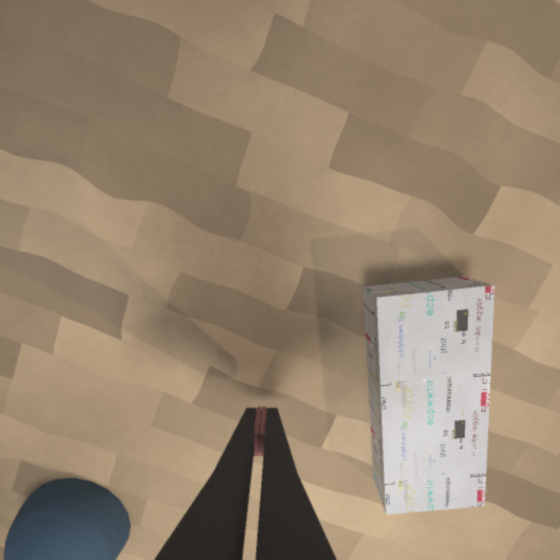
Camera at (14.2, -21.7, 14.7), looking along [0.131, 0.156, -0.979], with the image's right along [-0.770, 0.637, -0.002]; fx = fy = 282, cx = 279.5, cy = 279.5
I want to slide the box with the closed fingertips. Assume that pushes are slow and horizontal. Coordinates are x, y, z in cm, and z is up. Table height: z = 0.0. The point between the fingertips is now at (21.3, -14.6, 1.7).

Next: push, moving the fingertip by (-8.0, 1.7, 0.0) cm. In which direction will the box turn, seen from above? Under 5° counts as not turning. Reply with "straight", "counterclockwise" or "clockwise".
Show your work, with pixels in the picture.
The push goes from (262, 416) to (405, 349).
In the picture, it goes mostly right.
The center of mass is at (424, 397). Projected to the push's height, it's at (429, 404).
The push's line passes above the center of mass.
Pushing right, above the center of mass, turns it clockwise.
Answer: clockwise
